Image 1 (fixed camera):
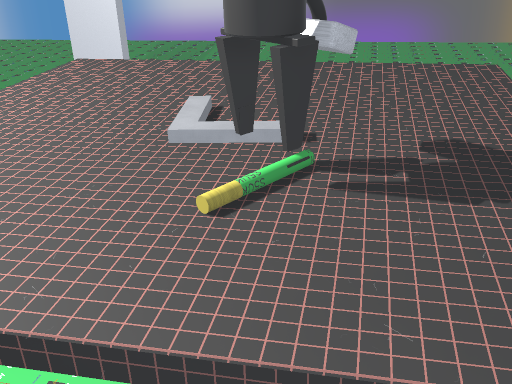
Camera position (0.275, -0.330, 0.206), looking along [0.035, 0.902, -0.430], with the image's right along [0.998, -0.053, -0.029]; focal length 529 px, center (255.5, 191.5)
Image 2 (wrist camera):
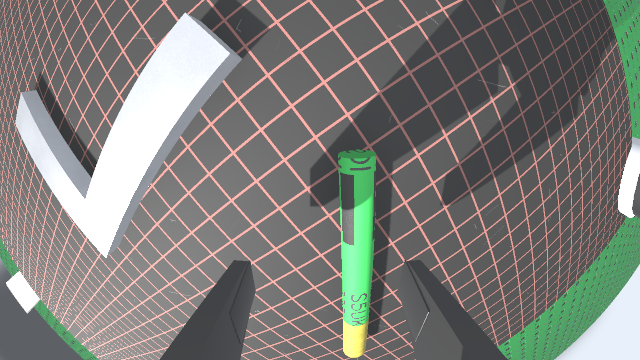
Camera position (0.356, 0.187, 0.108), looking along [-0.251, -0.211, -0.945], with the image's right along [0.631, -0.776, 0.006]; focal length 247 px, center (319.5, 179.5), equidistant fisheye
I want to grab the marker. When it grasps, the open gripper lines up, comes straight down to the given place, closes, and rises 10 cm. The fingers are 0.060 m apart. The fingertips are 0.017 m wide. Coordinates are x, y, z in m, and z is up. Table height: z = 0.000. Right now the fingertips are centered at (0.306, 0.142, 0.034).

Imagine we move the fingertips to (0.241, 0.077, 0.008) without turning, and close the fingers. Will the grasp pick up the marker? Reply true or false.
true

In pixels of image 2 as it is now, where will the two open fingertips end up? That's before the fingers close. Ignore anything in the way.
(295, 346) and (379, 344)
